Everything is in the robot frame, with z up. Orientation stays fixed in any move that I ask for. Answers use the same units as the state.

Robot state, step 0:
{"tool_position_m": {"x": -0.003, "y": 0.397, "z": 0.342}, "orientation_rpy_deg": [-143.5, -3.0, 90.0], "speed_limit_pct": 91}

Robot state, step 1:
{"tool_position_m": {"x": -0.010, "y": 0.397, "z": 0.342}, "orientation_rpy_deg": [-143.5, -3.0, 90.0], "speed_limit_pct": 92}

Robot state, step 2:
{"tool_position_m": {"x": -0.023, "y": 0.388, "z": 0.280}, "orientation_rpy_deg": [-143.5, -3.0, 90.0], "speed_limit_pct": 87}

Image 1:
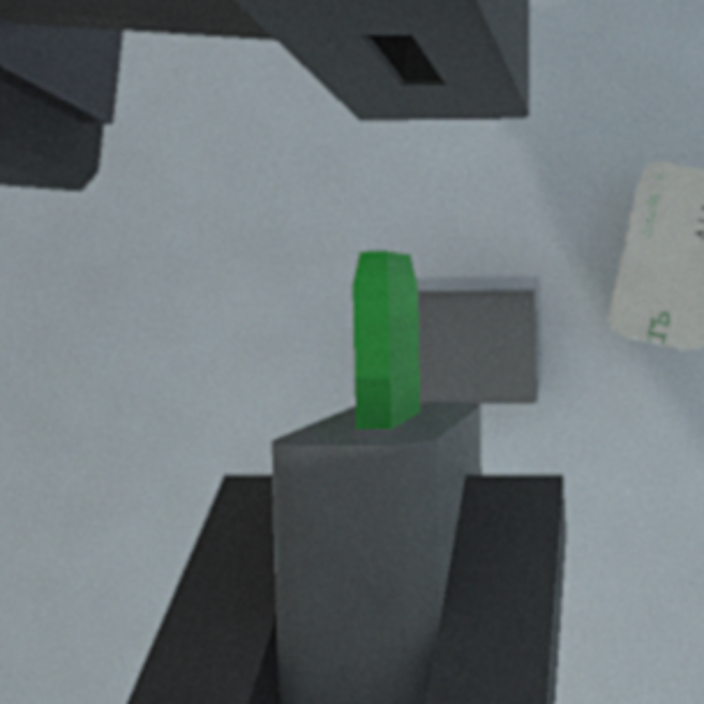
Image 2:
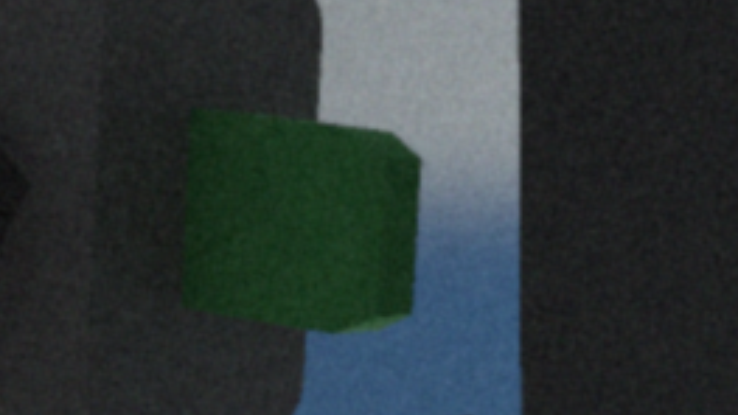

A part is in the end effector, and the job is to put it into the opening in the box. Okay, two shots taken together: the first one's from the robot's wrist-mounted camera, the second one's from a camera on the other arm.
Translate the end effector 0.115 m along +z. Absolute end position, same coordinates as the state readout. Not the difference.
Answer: {"x": -0.023, "y": 0.388, "z": 0.395}
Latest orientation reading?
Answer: [-143.5, -3.0, 90.0]
